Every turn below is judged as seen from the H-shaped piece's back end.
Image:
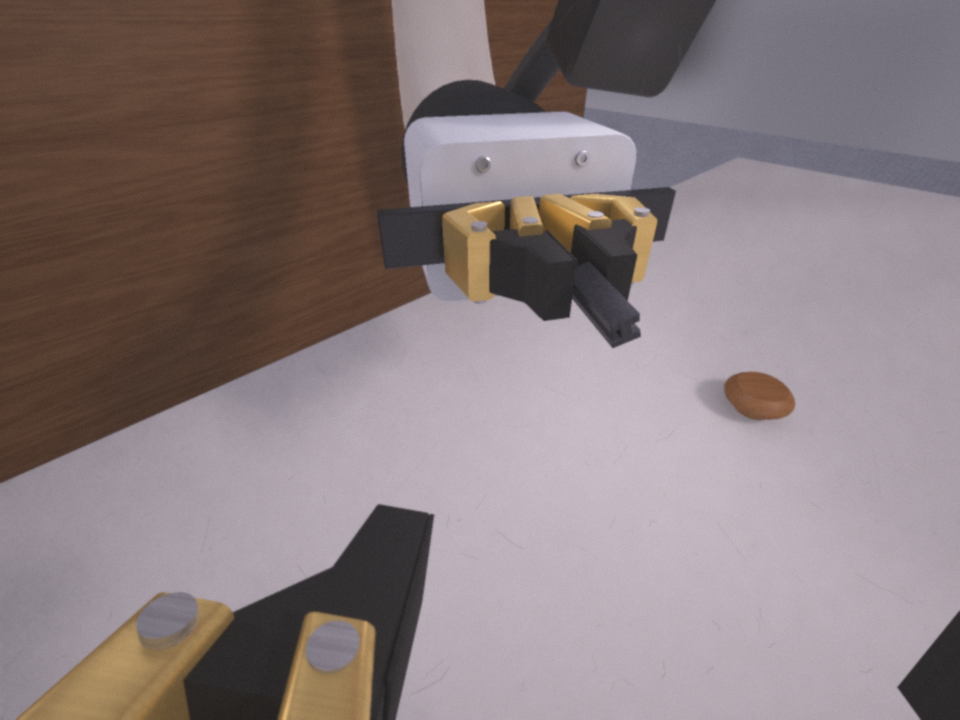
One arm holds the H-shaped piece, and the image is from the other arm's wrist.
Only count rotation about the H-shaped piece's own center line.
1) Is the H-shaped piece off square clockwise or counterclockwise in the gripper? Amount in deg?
Clockwise, 16.7 deg
